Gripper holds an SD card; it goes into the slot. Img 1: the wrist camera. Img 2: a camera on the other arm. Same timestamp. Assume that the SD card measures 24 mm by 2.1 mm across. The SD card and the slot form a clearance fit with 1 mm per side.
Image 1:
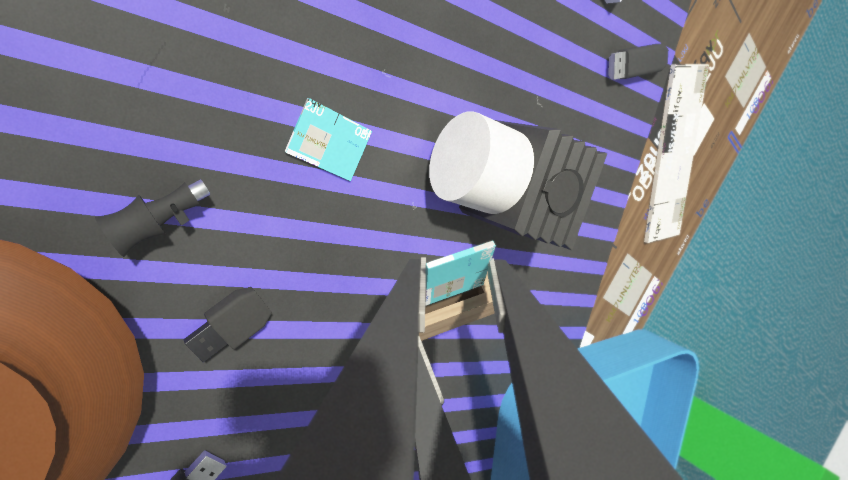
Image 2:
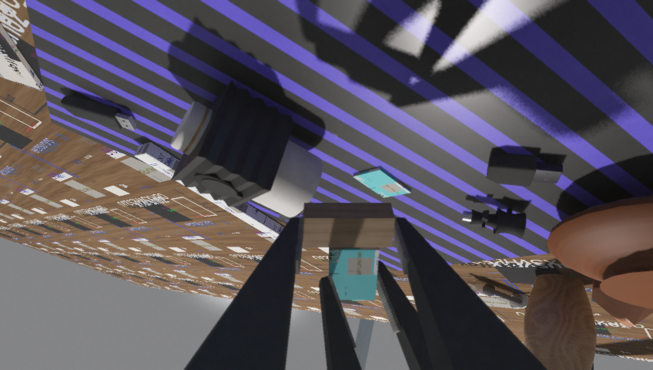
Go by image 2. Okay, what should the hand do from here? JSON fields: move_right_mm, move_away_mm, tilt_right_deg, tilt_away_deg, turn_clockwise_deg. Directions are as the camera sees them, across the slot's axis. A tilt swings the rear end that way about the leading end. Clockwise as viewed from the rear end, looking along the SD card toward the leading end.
{"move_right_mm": 0.3, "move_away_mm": -0.2, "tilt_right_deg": 0, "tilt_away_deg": 0, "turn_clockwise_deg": 0}

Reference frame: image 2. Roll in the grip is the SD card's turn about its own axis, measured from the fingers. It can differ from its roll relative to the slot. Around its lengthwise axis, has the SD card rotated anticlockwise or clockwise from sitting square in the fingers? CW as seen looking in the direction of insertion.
anticlockwise
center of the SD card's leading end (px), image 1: (453, 292)
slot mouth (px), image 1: (452, 299)
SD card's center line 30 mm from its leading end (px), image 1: (460, 256)
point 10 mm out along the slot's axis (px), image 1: (454, 288)
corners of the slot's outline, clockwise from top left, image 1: (419, 305), (480, 283), (484, 292), (422, 315)
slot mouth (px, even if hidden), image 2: (355, 239)
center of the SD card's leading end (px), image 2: (353, 248)
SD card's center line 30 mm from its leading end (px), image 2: (351, 295)
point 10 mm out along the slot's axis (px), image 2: (354, 256)
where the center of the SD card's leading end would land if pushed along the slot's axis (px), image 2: (354, 238)
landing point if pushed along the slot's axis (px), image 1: (452, 298)

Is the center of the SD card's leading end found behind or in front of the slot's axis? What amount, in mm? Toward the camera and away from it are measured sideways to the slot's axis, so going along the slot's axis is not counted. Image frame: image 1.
behind, 0.3 mm
